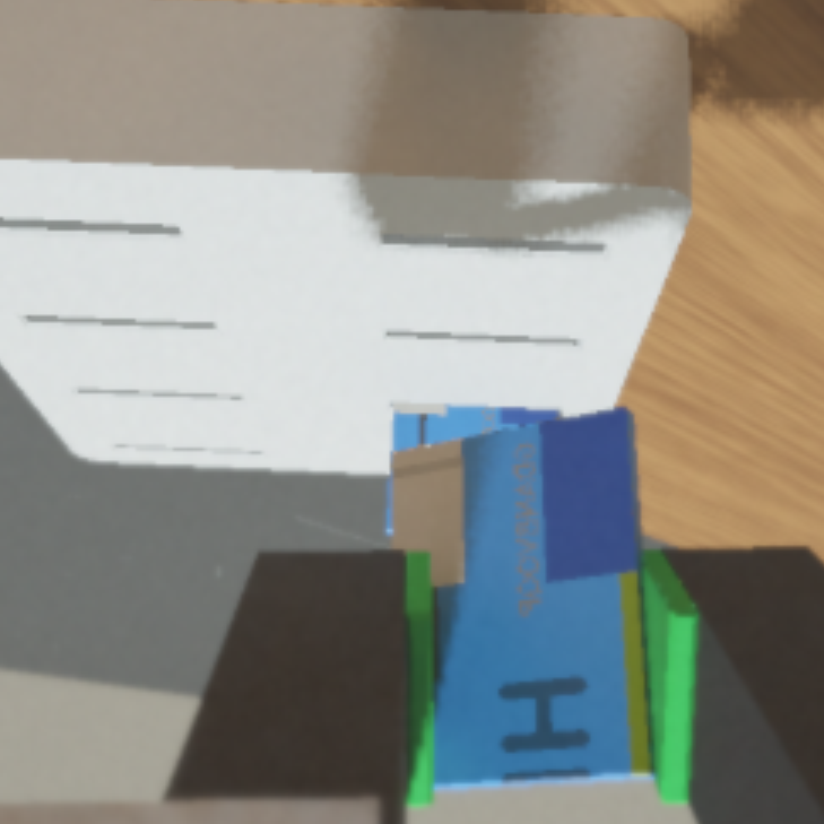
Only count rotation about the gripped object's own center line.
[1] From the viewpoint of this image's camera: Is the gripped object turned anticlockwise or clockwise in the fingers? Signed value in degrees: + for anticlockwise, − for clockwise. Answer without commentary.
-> 29.1
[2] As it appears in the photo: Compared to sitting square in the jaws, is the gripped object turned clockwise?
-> No
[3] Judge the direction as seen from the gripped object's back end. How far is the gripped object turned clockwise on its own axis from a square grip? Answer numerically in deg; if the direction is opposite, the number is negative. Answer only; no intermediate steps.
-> -29.1
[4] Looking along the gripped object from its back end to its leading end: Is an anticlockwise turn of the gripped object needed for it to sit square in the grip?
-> No
